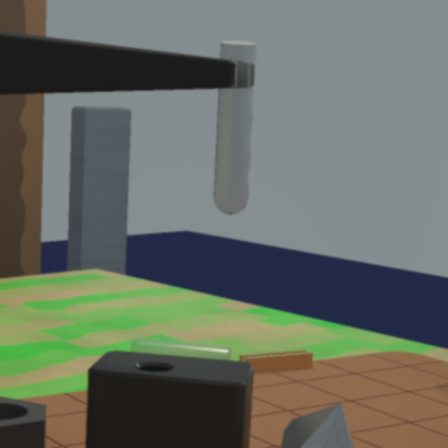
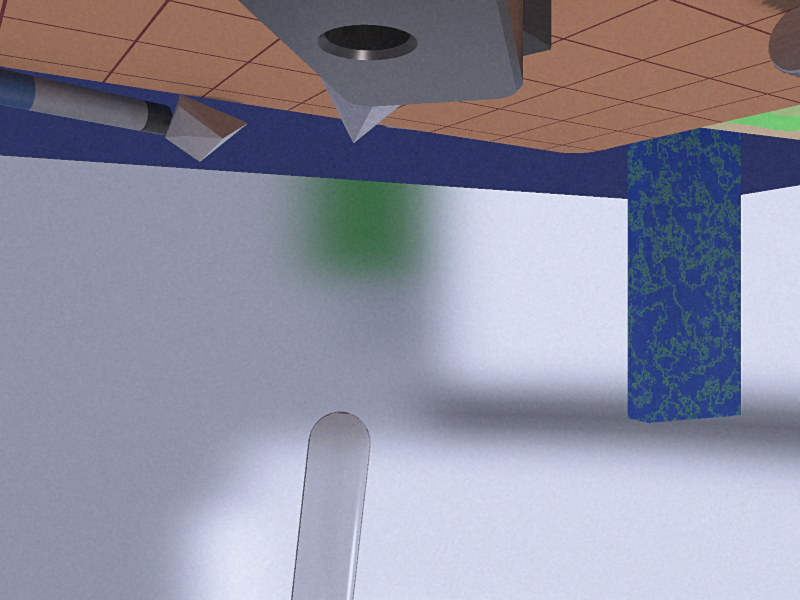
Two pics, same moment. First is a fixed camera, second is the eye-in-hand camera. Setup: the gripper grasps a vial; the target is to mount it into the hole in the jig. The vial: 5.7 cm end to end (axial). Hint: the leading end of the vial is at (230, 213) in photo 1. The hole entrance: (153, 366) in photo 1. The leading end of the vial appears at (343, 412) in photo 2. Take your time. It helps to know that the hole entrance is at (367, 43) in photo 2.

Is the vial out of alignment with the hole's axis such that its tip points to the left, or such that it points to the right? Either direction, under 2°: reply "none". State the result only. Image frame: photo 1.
none

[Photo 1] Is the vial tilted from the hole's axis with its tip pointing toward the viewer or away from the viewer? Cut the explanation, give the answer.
away

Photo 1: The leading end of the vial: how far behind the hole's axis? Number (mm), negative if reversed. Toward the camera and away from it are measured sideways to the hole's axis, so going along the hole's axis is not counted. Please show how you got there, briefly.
Photo 1: tip at (230, 213), hole at (153, 366)
Photo 2: tip at (343, 412), hole at (367, 43)
Let g be the gap along the axis, d the offset away from photo 1's camera, and s the offset to the right in photo 1
s ≈ 24.0 mm
In photo 1 it looks 53.0 mm out along the axis: 0.97 g + 0.24 d - 0.01 s = 53.0
In photo 2 it looks -4.5 mm across the axis (right is positive): 0.91 d + 0.41 s = -4.5
Solving: g = 58.8 mm, d = -15.8 mm
So: -15.8
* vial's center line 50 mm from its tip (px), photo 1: (237, 63)
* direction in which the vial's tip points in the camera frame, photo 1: [-0.04, 0.95, 0.32]
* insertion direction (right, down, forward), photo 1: [-0.05, 0.98, 0.20]
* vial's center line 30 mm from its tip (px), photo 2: (325, 570)
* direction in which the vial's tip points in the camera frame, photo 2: [0.11, -0.99, -0.04]
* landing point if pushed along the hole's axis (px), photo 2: (343, 97)
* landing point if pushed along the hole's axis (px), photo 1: (220, 381)
